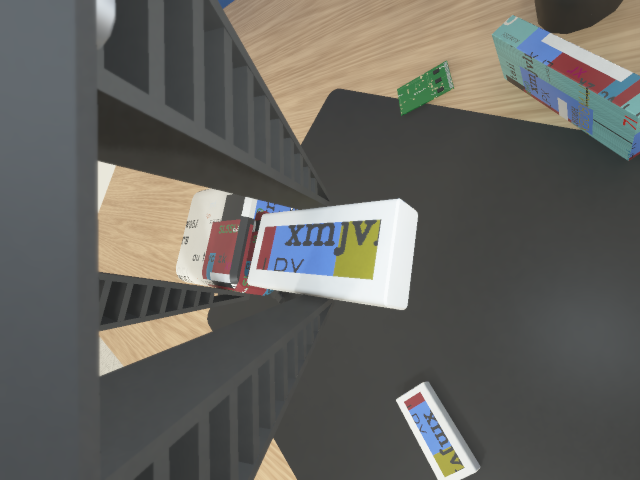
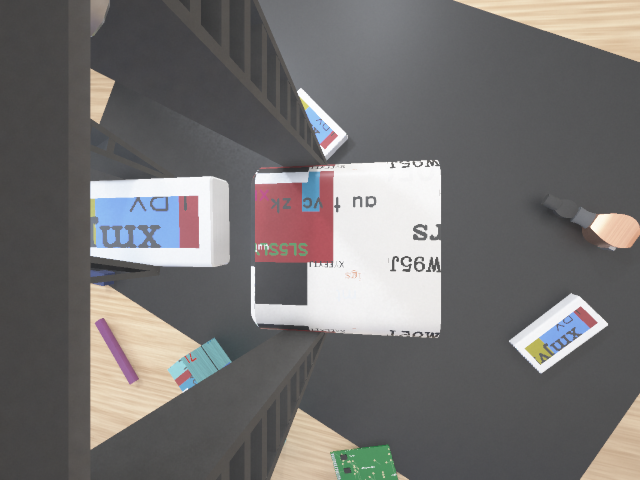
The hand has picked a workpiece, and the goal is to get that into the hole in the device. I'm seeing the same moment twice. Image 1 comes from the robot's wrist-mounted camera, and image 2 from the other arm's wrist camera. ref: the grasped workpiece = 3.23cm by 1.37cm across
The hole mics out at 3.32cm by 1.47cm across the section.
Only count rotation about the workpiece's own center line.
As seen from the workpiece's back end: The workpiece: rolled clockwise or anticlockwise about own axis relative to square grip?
clockwise

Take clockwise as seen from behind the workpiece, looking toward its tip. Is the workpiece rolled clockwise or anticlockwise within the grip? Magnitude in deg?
clockwise, 16 deg

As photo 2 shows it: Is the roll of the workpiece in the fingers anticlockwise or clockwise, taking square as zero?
anticlockwise

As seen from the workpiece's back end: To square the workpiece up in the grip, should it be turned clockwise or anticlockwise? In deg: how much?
anticlockwise, 16 deg
